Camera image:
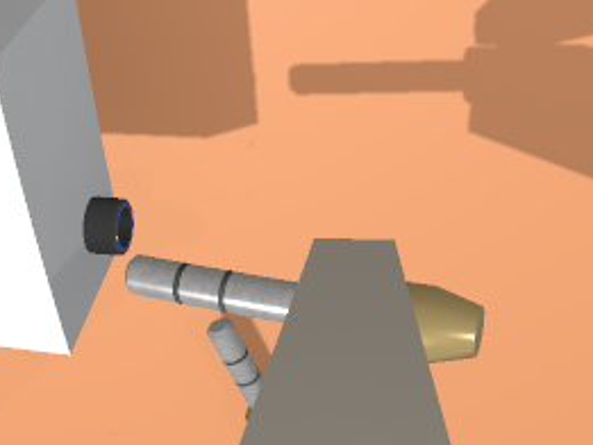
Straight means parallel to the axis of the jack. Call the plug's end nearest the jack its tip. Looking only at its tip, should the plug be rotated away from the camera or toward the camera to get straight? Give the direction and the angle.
Toward the camera, 10°
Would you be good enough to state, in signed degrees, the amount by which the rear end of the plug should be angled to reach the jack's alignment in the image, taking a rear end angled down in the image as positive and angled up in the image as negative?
-5°
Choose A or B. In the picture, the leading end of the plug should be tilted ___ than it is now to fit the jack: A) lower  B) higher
A
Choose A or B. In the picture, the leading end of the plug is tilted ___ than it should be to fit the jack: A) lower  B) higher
B
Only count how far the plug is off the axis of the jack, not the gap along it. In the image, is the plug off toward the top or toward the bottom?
Bottom
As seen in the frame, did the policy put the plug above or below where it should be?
Below
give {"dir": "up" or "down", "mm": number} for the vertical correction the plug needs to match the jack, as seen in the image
{"dir": "up", "mm": 7}
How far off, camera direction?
8 mm too close to the camera.
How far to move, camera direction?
8 mm away from the camera.
